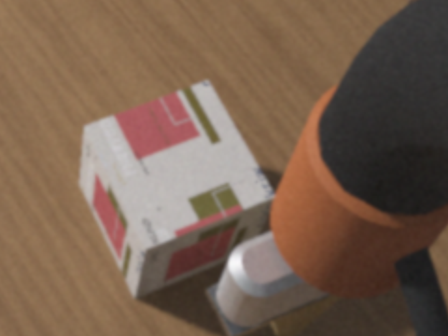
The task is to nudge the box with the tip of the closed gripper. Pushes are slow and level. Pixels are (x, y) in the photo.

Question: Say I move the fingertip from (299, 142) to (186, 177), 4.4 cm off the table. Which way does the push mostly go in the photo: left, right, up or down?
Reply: left

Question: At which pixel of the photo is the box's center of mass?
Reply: (171, 190)

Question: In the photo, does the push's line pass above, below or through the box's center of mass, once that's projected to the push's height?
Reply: Through it

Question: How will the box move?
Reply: It slides along with almost no turn.
